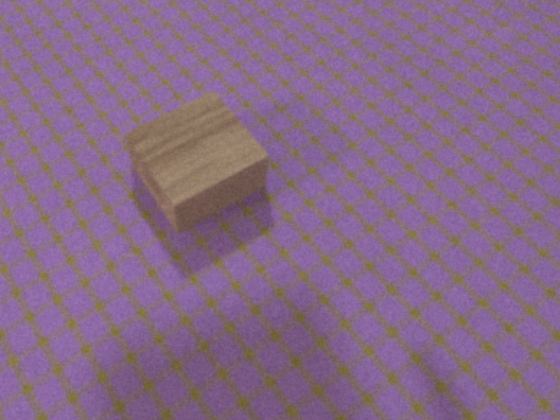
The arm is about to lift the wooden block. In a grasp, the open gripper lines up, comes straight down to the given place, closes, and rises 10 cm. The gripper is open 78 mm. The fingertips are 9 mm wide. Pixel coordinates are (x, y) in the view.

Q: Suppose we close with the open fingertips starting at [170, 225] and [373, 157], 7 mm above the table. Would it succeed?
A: No.
